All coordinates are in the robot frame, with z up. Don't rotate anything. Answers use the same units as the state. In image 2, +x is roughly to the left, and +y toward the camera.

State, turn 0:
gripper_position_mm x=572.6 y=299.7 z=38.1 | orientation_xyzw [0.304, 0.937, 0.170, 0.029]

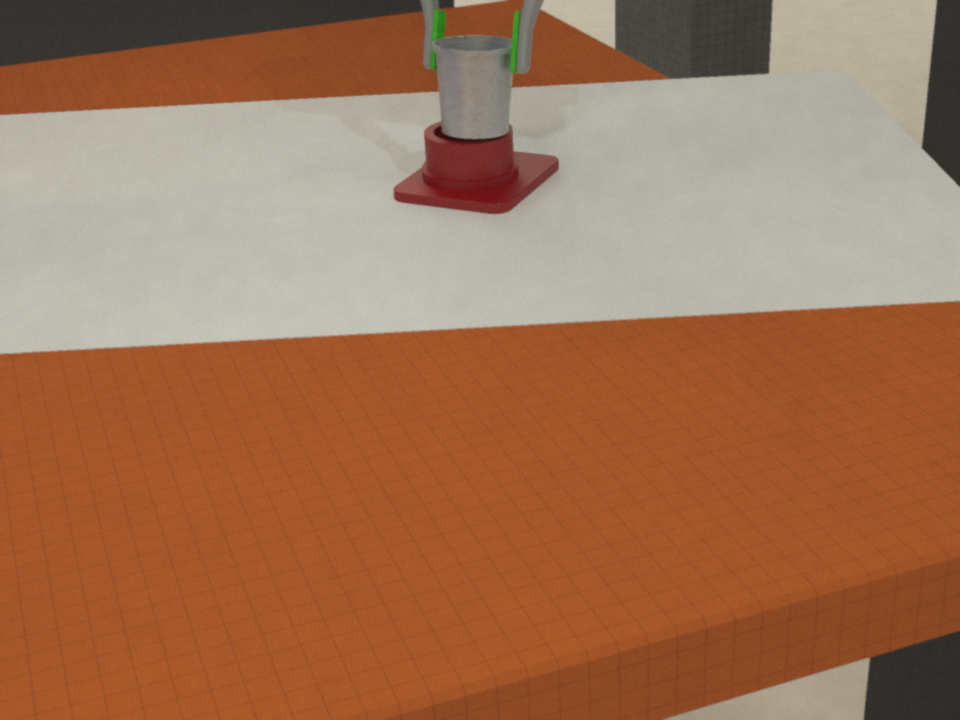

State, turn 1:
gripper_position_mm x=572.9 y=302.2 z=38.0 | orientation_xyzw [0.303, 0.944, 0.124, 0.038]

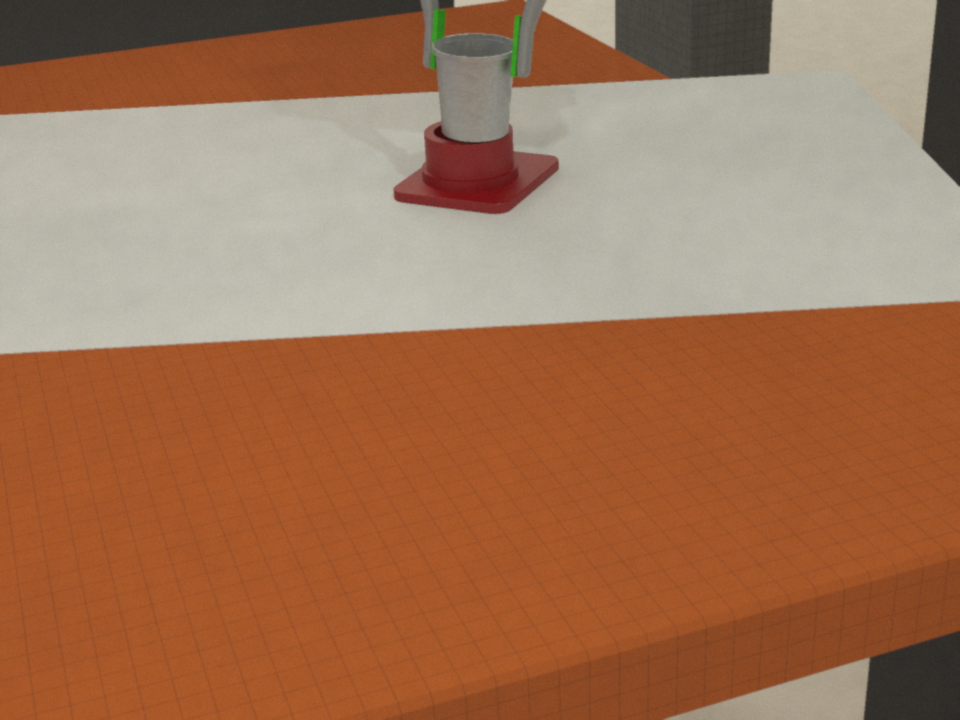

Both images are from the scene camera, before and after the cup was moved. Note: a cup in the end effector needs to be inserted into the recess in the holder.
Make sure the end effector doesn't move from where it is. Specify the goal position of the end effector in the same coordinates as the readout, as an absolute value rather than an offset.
x=572.9 y=302.2 z=38.0

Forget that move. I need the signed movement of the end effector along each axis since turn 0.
x=0.3 y=2.5 z=-0.1

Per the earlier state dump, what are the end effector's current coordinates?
x=572.9 y=302.2 z=38.0
